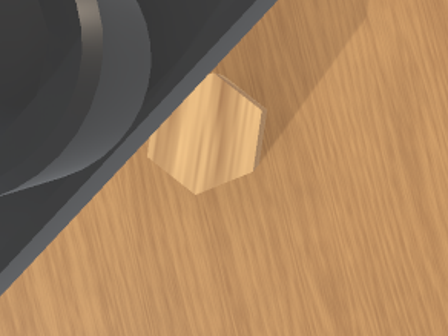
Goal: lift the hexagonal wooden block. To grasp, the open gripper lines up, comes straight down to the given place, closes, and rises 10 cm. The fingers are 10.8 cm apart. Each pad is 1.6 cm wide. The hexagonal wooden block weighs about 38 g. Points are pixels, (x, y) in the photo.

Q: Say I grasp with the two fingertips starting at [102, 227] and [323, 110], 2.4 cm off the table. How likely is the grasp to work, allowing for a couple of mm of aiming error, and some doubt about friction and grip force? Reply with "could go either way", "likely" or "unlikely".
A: could go either way
